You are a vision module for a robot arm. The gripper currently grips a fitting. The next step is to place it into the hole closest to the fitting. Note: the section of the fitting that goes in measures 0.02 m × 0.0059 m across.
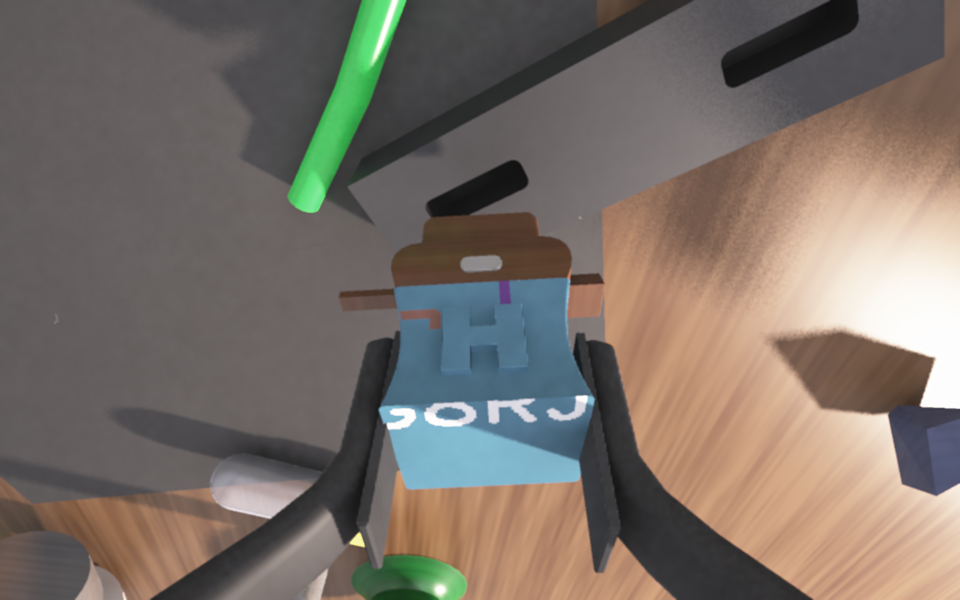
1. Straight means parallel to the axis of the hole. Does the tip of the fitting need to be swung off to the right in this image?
Yes.

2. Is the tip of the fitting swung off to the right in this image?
No.

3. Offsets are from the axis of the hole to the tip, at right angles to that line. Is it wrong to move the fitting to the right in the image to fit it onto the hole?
Yes

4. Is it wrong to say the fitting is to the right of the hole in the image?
No

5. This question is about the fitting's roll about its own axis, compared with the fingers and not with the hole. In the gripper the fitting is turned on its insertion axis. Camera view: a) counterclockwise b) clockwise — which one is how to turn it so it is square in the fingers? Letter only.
b

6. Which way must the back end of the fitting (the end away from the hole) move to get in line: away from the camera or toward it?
Toward it

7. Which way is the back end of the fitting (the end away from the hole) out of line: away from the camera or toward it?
Away from the camera

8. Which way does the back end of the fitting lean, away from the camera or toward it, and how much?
Away from the camera, 9 degrees.

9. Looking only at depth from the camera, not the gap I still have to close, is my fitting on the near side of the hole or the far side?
It's on the far side.

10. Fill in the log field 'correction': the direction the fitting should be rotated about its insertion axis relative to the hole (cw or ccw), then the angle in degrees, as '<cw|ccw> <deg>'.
ccw 25

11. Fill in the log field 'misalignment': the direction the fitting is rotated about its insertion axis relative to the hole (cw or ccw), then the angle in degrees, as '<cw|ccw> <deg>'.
cw 25
